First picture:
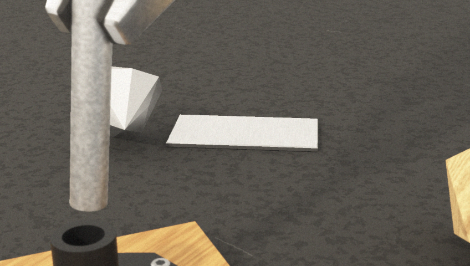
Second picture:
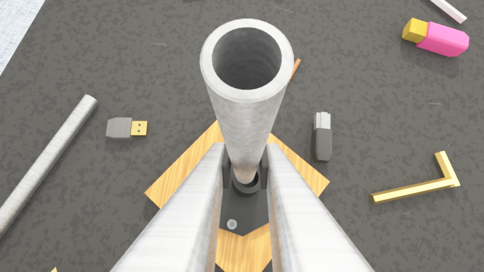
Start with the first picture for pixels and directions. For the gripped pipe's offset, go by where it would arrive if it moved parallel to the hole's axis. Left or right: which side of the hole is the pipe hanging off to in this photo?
right

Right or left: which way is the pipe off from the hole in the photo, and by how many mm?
Right, 2.4 mm

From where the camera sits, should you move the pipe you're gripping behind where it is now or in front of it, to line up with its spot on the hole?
Behind

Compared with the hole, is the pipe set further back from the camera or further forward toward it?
Further forward

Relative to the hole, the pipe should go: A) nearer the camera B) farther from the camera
B

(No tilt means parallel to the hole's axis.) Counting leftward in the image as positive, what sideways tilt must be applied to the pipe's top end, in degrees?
6°
